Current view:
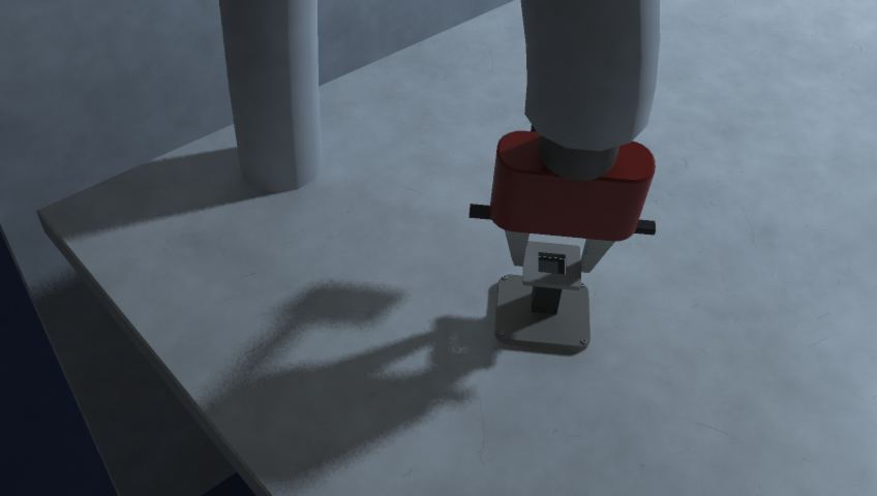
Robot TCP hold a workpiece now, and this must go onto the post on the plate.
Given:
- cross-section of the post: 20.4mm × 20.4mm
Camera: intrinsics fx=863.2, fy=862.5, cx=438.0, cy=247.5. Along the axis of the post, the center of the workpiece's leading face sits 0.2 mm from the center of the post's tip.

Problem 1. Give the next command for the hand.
It's lined up and straight, so push it straight on.

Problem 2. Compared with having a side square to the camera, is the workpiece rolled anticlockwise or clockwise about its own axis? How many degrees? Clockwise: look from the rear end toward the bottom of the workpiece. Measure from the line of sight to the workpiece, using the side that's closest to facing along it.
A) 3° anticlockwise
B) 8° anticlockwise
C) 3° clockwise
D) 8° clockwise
B
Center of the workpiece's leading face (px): (551, 267)
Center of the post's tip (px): (551, 267)
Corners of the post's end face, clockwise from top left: (538, 256), (564, 259), (564, 278), (537, 275)
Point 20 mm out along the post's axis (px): (554, 249)
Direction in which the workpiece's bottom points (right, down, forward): [-0.04, 0.70, 0.71]
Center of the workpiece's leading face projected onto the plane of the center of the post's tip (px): (551, 267)
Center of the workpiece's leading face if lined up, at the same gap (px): (551, 267)
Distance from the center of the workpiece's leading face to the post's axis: 0.0004 m
